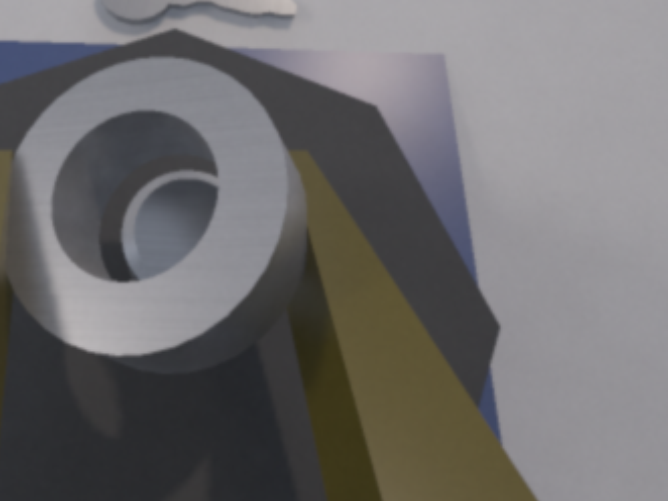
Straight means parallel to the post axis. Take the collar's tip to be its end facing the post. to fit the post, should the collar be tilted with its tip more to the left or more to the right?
left
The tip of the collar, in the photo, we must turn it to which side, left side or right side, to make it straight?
left
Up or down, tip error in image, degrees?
Down 3°
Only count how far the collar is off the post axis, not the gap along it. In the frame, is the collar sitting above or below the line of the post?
Below
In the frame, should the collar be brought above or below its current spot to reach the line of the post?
Above
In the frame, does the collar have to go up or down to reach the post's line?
It has to go up in the frame.
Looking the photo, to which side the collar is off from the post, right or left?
Left
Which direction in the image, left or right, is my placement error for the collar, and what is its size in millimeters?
Left, 2.8 mm
